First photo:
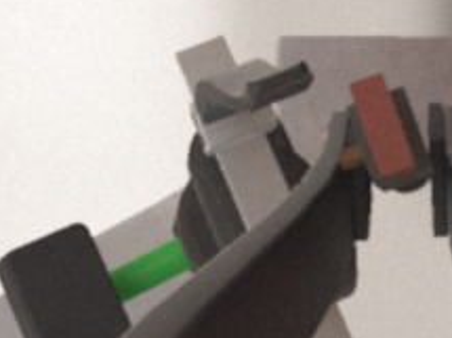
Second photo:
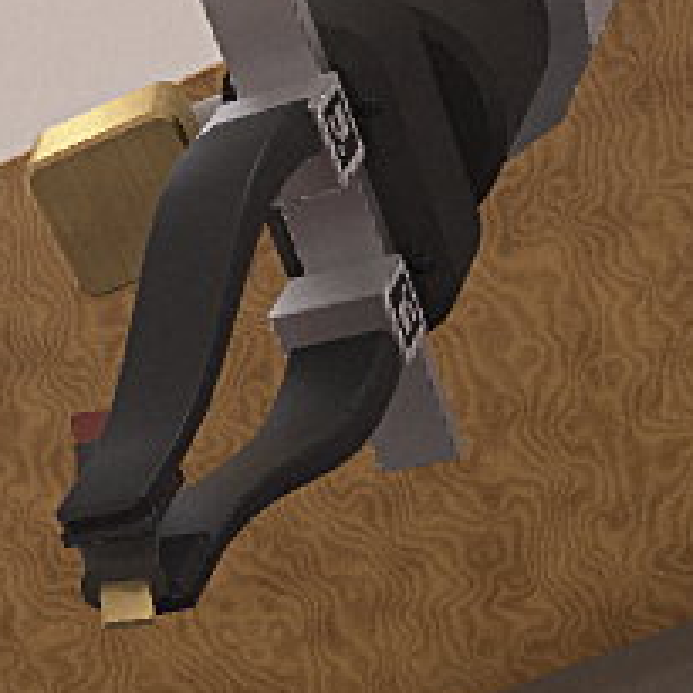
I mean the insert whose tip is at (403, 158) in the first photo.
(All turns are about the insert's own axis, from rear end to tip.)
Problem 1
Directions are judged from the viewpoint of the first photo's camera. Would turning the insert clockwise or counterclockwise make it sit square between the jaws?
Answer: Clockwise

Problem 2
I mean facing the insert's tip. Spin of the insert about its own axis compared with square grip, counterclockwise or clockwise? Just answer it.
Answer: Clockwise

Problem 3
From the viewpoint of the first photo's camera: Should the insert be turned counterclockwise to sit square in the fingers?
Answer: No

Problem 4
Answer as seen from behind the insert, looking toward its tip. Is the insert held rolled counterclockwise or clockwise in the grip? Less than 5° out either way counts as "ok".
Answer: Counterclockwise
